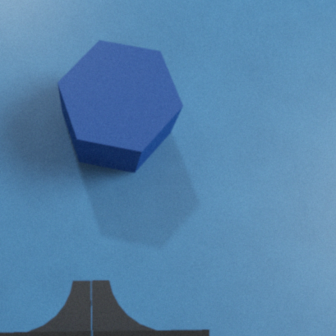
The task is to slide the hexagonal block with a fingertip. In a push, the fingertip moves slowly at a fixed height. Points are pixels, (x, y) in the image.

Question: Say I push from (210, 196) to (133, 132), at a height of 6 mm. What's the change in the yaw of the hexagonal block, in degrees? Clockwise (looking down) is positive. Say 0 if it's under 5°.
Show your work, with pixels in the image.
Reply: In the image, it goes mostly left.
The center of mass is at (117, 109). Projected to the push's height, it's at (116, 119).
The push's line passes through the center of mass.
Pushing left, through the center of mass, slides it with almost no turn.
Answer: 0
